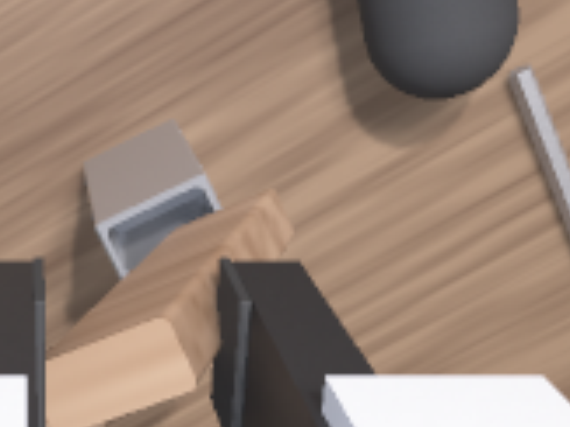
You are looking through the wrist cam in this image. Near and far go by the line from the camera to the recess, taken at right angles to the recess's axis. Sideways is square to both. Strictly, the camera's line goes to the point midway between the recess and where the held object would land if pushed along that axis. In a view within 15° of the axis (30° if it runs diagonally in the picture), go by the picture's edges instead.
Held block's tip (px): (232, 234)
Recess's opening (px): (163, 230)
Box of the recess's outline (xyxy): [104, 183, 223, 275]
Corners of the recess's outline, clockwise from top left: (104, 229), (201, 183), (223, 230), (126, 275)
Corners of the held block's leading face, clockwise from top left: (170, 230), (274, 186), (296, 237), (192, 279)
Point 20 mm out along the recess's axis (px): (177, 267)
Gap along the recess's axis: 26.3 mm
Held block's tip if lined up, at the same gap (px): (182, 280)
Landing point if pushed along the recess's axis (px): (207, 188)

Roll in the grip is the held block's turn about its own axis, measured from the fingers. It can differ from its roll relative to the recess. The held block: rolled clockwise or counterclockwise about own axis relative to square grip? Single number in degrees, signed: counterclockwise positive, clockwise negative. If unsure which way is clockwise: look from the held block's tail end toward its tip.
28

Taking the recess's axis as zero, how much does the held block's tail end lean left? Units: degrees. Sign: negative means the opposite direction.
17

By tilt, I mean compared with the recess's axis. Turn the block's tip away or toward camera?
toward

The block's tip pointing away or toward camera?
away

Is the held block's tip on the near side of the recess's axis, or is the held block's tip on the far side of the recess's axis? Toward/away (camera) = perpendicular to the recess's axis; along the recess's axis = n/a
Near side

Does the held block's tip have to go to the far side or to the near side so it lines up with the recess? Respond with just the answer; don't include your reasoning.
Far side

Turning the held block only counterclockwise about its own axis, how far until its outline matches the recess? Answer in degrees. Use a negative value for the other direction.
-1
